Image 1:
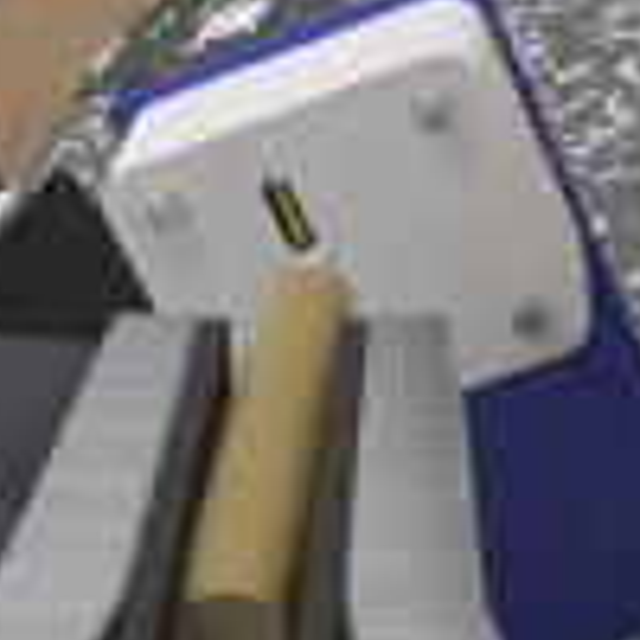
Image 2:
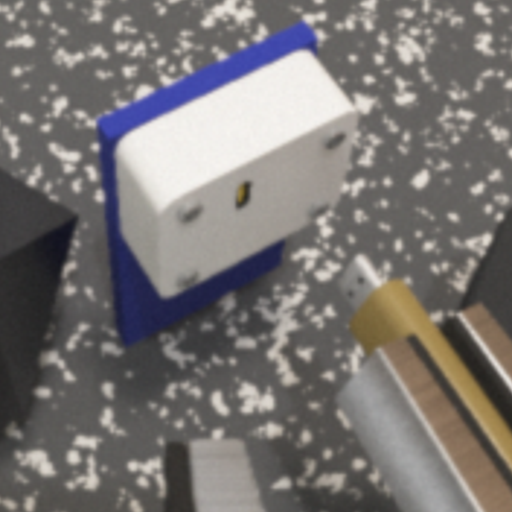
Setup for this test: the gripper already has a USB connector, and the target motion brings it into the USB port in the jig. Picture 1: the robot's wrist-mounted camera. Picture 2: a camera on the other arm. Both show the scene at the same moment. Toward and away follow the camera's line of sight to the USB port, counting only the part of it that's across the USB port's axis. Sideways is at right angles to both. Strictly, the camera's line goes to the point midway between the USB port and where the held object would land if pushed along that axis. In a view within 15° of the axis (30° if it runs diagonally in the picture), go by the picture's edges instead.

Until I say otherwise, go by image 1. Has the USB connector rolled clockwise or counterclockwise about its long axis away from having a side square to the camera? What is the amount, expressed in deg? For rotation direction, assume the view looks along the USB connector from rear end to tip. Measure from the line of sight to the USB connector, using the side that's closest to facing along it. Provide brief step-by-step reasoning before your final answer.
Across its tip, its midline runs from [304, 289] to [334, 289]
Square to the camera, that would run from [305, 286] to [334, 292]
So it's rolled about 13° counterclockwise
So: counterclockwise, 13 degrees
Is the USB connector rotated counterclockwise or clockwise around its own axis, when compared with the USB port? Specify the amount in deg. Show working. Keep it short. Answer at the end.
Across its tip, its midline runs from [304, 289] to [334, 289]
Matched to the USB port, that would run from [306, 294] to [333, 284]
So it's rolled about 23° clockwise
So: clockwise, 23 degrees
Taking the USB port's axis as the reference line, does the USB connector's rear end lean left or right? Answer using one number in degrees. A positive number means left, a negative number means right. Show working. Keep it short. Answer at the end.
Tip at [319, 289]
30 mm back along its center line: [268, 520]
If it were straight, that would be at [279, 527]
The difference has a component of 12.3 px left
At about 14.95 px/mm, that's 12.3 / 14.95 = 0.8 mm
Its rear end leans asin(0.8 / 30) = 2° that way, so its tip points right
So: 2
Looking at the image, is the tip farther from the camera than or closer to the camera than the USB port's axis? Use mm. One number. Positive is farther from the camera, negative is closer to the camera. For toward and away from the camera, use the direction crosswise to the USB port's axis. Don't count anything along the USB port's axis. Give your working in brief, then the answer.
Image 1: tip at [319, 289], USB port at [288, 215]
Image 2: tip at [350, 269], USB port at [243, 195]
Let g be the gap along the axis, d the offset away from image 1's camera, and s the offset to the right in image 1
s ≈ 4.0 mm
In image 1 it looks 5.5 mm out along the axis: 0.5 g + 0.87 d - 0.02 s = 5.5
In image 2 it looks 19.8 mm out along the axis: 0.91 g + 0.24 d + 0.33 s = 19.8
Solving: g = 21.9 mm, d = -6.2 mm
So: -6.2
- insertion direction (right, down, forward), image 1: [0.01, -0.35, 0.94]
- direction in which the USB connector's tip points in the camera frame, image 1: [0.03, -0.33, 0.94]
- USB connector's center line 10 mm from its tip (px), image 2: [384, 317]
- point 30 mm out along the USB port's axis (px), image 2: [341, 336]
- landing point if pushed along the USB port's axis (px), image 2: [277, 169]
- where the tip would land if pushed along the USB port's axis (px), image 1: [340, 168]
